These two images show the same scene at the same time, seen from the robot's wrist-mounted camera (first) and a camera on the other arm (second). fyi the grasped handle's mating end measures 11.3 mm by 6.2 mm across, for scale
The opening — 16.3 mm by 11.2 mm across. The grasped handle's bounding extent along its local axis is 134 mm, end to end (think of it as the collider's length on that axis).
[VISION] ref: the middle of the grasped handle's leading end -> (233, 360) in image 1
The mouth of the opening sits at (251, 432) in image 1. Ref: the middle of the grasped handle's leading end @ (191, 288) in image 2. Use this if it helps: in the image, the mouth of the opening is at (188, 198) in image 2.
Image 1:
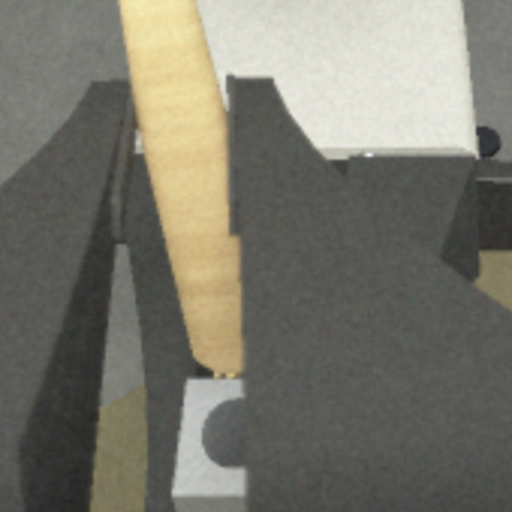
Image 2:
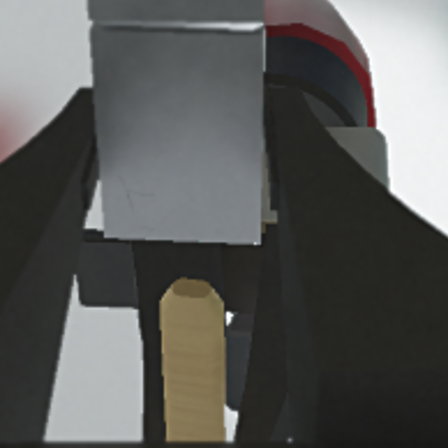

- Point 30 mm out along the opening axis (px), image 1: (225, 312)
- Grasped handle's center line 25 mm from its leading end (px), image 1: (209, 248)
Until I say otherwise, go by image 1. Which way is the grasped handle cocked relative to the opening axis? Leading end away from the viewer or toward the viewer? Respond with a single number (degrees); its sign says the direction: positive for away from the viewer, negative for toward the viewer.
0
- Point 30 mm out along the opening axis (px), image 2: (192, 336)
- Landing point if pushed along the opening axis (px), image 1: (250, 438)
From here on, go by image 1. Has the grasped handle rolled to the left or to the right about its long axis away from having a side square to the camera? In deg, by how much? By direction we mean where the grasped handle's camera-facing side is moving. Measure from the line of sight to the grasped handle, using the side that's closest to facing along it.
11° left
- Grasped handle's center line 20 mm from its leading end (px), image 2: (194, 372)
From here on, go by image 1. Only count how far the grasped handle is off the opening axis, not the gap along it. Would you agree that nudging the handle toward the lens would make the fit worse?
Yes
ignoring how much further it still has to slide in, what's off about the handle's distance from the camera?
it's too close
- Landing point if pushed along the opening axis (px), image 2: (189, 194)
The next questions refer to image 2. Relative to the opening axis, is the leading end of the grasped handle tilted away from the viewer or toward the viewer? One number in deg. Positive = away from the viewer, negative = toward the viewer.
0
